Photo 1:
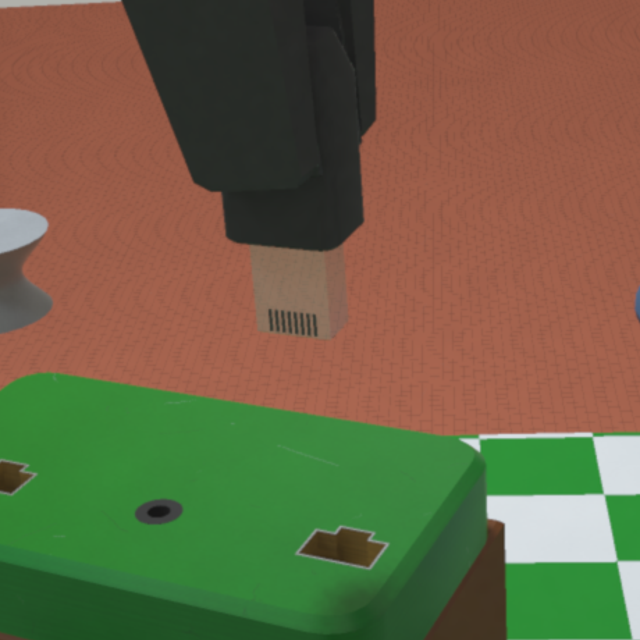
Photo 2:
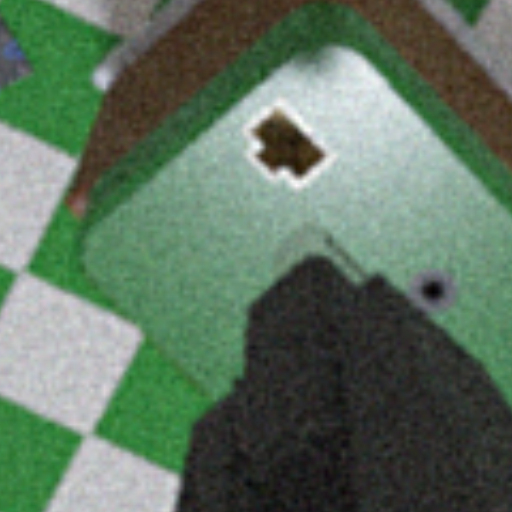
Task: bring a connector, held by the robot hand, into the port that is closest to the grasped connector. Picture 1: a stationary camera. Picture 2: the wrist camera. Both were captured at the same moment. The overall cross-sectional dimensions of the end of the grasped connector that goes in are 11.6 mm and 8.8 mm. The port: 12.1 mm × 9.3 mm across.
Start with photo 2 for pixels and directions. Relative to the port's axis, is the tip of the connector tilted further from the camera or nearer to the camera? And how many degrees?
0.7 degrees further

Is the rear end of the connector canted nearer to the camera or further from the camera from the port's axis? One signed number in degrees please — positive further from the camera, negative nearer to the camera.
-0.7

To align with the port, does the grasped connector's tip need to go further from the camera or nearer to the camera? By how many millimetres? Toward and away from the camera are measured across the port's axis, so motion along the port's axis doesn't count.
1.5 mm further

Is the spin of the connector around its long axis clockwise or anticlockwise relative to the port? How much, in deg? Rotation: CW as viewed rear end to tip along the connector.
1.3 degrees anticlockwise

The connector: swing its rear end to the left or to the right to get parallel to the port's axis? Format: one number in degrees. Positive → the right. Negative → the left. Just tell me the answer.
-0.9

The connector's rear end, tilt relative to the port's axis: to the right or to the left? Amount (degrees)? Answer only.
0.9 degrees right

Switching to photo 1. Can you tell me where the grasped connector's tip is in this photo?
(303, 327)

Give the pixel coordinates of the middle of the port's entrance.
(342, 549)

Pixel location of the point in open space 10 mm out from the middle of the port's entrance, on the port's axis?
(338, 493)

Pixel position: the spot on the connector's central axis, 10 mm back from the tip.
(298, 264)

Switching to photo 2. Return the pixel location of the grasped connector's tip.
(324, 264)

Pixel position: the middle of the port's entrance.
(289, 143)

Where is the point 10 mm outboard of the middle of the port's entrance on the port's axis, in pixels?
(288, 171)

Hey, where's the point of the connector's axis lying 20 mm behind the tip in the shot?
(332, 354)

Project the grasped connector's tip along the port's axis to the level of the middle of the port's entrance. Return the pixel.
(318, 134)

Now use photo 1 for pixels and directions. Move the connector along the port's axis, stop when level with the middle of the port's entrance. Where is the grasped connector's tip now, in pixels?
(320, 561)

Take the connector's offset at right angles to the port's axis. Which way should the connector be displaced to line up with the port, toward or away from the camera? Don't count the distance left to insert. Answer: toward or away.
away

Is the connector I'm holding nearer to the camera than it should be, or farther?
It's nearer than it should be.
